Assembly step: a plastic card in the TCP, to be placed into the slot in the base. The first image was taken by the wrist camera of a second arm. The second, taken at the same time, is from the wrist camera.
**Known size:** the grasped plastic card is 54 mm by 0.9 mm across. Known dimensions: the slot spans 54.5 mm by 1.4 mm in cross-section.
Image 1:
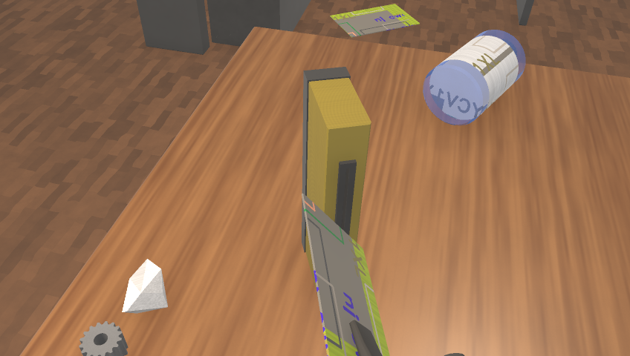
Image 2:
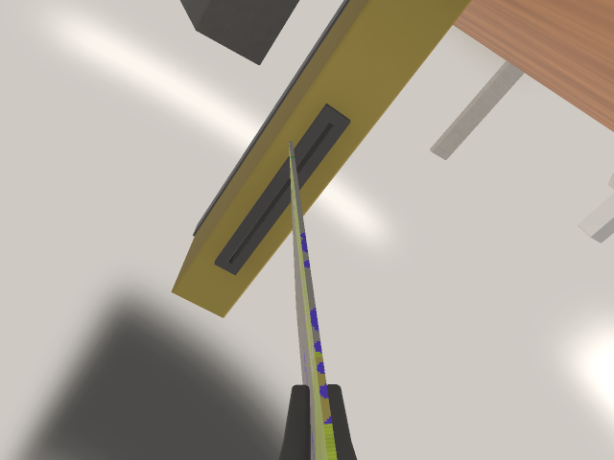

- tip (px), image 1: [334, 222]
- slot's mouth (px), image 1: [344, 209]
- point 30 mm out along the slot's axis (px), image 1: [361, 255]
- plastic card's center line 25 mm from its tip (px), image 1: [342, 264]
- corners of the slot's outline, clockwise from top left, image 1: [346, 170], [349, 170], [342, 243], [340, 243]
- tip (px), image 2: [294, 232]
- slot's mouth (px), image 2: [276, 199]
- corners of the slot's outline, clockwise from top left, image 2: [327, 125], [331, 128], [233, 261], [229, 259]
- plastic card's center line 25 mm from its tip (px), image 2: [300, 289]
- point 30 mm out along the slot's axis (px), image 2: [268, 256]
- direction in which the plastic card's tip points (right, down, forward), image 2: [-0.08, -0.53, 0.84]
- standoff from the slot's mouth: 9 mm
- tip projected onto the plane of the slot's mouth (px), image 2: [295, 216]
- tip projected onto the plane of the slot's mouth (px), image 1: [329, 209]
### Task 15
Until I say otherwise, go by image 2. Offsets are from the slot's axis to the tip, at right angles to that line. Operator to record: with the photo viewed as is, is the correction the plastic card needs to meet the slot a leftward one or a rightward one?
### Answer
Leftward
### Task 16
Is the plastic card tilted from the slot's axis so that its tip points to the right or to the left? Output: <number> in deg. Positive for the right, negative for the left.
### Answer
-5.0
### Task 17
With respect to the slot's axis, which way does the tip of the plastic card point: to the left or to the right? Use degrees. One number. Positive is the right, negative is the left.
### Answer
-5.0
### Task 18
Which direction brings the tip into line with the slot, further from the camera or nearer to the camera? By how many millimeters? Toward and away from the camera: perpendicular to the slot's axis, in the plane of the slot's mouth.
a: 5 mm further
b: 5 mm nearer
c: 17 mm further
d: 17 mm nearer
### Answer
b
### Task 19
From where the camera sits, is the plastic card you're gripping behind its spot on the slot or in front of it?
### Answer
Behind
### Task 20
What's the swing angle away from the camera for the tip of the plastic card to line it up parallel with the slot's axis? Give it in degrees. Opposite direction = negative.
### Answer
1.5
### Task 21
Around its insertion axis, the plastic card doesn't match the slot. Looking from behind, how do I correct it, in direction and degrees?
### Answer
Clockwise by 35.7°
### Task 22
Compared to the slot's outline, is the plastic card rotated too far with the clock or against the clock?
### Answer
against
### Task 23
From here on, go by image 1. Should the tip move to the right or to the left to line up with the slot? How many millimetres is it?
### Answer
7 mm right
